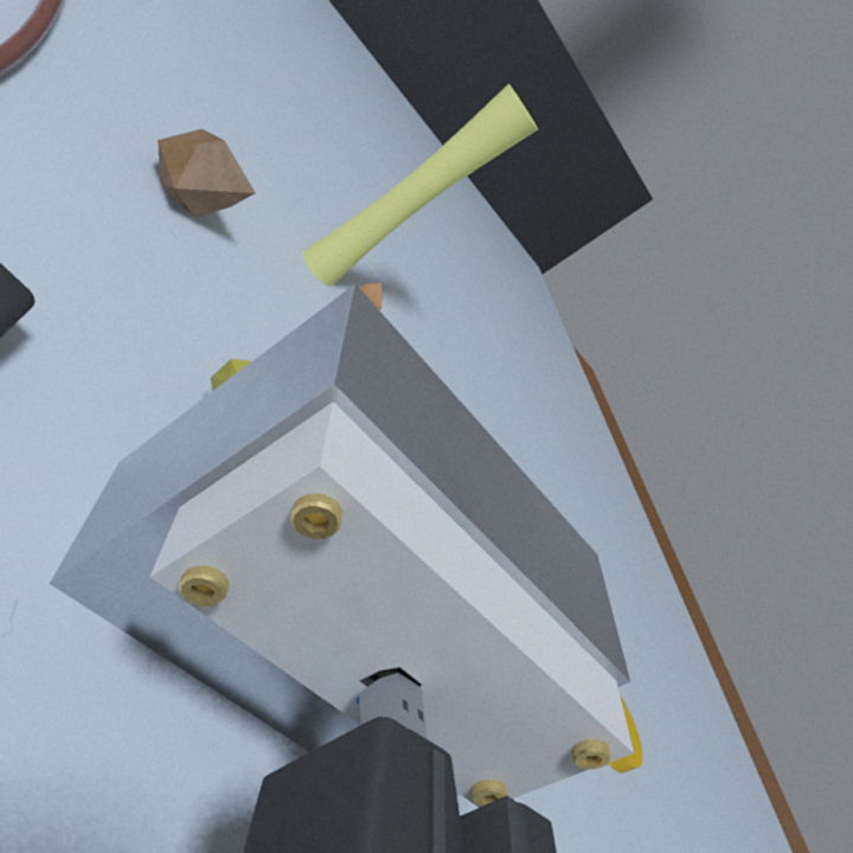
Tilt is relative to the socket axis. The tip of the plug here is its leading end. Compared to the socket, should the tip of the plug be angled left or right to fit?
Right.
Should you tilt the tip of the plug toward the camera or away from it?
toward
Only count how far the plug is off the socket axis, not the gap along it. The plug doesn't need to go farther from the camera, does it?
No, it doesn't.
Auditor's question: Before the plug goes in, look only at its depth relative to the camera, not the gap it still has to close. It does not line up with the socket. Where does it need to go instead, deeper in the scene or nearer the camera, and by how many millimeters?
Nearer the camera, 0.8 mm
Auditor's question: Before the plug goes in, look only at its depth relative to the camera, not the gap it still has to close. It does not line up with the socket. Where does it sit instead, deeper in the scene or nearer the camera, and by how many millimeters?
Deeper in the scene, 0.8 mm
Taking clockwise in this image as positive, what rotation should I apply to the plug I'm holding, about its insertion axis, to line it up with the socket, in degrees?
+4°
